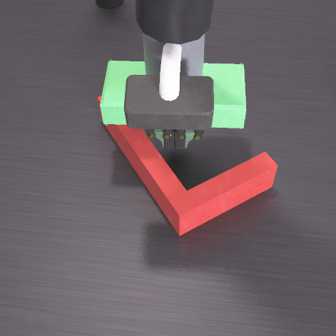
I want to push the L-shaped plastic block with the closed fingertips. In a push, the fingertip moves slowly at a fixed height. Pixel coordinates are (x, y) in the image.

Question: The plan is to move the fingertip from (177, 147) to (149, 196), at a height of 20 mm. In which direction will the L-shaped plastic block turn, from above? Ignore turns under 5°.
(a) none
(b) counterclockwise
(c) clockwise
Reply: b
